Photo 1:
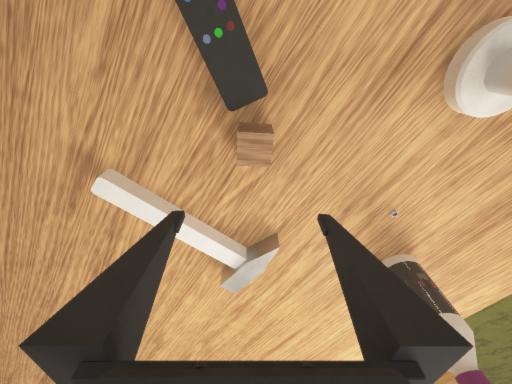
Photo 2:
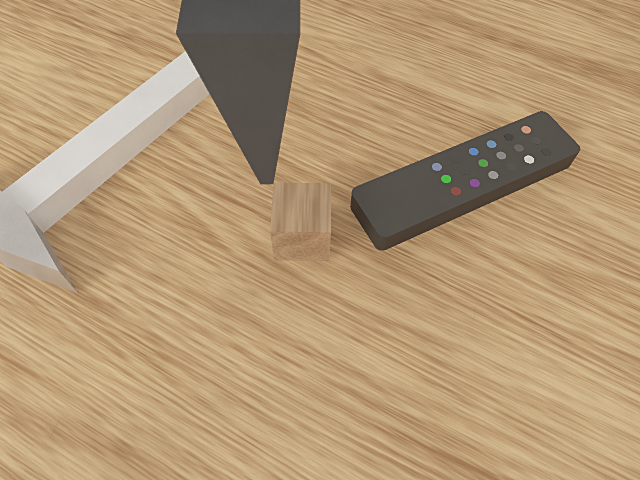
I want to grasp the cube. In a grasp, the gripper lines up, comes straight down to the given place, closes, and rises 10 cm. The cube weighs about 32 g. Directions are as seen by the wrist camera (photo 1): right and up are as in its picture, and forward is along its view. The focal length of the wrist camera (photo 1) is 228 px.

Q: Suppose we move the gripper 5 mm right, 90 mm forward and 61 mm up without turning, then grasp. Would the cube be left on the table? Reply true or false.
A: false

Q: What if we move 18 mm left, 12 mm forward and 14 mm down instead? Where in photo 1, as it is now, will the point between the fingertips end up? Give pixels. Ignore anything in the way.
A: (229, 231)

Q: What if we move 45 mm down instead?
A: (252, 276)

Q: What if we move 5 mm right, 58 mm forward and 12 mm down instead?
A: (258, 221)

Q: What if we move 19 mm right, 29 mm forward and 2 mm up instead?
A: (275, 209)
